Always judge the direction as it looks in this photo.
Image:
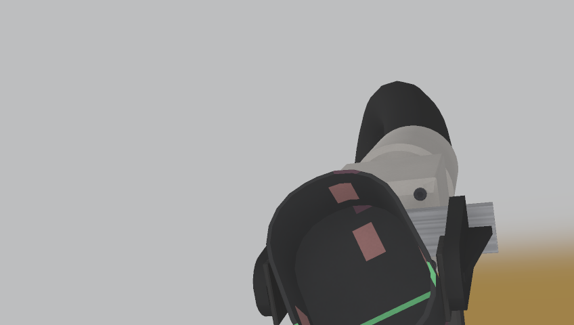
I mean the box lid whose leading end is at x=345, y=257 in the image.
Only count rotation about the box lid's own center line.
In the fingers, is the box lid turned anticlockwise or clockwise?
Anticlockwise
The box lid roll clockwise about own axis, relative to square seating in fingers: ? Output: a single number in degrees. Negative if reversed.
-24
